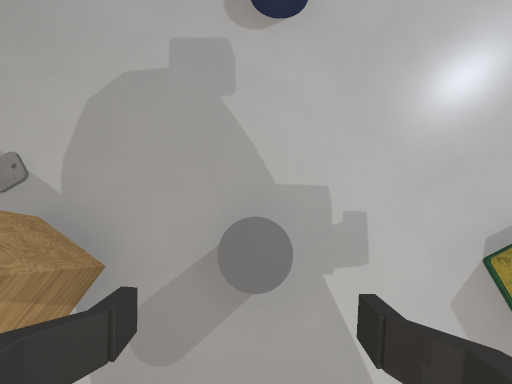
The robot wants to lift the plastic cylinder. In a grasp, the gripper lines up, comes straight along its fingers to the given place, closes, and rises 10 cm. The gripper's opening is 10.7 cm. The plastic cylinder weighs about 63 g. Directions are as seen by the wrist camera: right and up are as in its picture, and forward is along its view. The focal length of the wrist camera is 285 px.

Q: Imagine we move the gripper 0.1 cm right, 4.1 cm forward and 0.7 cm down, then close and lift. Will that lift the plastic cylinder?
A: No

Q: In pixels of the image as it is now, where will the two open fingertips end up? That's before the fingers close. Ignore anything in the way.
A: (166, 294) and (336, 299)

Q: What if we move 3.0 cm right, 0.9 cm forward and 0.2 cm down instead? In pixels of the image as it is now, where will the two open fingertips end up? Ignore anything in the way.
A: (202, 305) and (409, 311)

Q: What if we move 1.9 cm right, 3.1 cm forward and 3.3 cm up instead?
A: (191, 232) and (370, 238)
